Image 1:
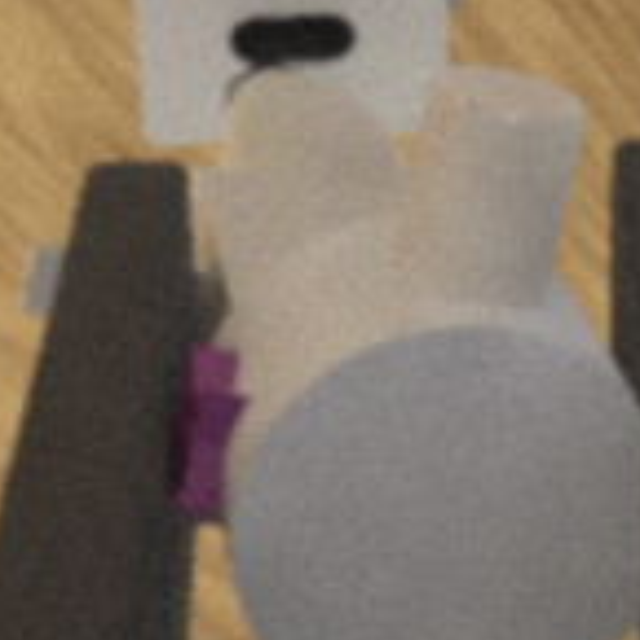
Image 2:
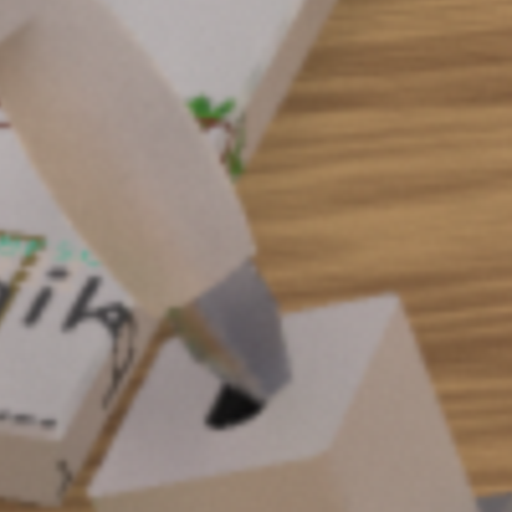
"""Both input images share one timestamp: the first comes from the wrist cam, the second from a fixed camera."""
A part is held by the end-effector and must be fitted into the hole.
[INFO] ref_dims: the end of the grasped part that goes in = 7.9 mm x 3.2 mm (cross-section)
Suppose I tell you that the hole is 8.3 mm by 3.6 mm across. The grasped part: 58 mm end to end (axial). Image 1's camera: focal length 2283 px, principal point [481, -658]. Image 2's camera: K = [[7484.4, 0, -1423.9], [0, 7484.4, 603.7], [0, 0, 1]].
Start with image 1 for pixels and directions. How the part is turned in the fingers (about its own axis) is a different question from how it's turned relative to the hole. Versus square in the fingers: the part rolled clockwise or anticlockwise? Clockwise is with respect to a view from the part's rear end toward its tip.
clockwise
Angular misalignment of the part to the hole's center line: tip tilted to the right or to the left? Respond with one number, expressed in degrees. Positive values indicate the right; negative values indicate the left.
-9
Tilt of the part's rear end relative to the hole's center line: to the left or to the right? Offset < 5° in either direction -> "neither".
right
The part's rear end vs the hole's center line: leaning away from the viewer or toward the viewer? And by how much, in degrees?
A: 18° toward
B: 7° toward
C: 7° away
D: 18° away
A
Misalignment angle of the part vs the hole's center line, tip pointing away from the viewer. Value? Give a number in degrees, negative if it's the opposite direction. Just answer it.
18
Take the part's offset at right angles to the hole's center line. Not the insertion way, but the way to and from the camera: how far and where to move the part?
2.7 mm closer to the camera
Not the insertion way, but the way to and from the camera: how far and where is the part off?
2.7 mm too far from the camera
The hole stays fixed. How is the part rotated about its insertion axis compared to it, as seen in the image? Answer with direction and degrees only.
clockwise 16 degrees
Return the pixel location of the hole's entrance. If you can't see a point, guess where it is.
[292, 39]
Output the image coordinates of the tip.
[273, 76]
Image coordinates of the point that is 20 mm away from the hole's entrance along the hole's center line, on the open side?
[284, 243]
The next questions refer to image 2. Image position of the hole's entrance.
[244, 394]
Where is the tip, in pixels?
[274, 391]
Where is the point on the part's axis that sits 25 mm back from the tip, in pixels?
[60, 59]
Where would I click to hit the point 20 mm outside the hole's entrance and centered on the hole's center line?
[139, 122]
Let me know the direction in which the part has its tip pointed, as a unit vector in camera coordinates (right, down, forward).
[0.55, 0.83, 0.04]
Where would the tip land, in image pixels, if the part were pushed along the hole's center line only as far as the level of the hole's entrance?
[277, 397]
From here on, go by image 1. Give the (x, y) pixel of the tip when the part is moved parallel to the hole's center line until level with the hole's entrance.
[274, 72]
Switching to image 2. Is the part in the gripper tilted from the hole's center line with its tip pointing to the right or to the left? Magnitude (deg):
right, 11°
